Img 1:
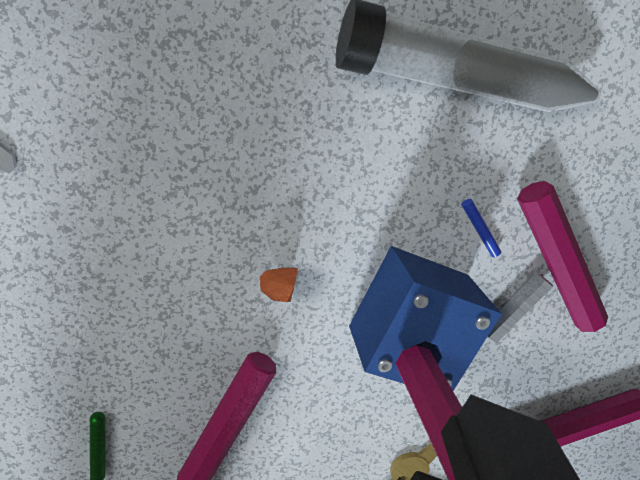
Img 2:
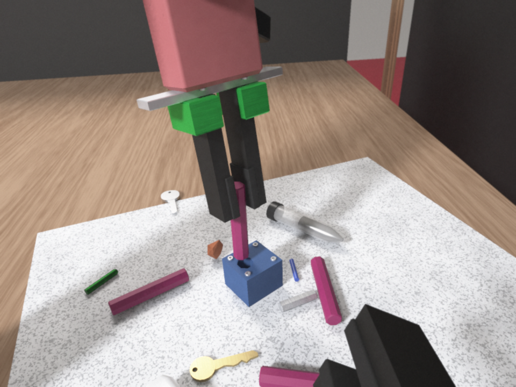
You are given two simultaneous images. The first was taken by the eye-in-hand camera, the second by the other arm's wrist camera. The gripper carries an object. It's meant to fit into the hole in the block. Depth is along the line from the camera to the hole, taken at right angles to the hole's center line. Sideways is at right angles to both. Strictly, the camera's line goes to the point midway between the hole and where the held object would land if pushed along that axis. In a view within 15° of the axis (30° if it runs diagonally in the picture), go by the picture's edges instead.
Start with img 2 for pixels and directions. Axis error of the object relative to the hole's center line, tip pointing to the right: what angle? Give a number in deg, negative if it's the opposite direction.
-0.7

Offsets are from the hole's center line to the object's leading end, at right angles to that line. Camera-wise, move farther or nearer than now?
Nearer

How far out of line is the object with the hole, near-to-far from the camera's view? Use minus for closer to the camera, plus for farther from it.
+5 mm

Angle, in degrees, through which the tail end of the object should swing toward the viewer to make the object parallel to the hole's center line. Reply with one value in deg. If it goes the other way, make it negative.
+0.7
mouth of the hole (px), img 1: x=423, y=358
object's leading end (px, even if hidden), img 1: x=413, y=360
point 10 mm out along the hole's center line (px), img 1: x=432, y=375
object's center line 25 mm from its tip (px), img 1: x=437, y=406
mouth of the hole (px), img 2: x=245, y=262
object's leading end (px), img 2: x=241, y=255
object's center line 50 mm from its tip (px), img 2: x=237, y=207
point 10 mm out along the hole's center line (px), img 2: x=244, y=253
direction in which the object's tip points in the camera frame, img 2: [0.04, 0.86, 0.51]
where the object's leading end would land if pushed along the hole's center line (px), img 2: x=241, y=259
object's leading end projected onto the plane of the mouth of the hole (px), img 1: x=410, y=353

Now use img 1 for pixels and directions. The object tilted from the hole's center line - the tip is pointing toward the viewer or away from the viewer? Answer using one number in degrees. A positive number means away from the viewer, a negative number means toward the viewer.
+0.7
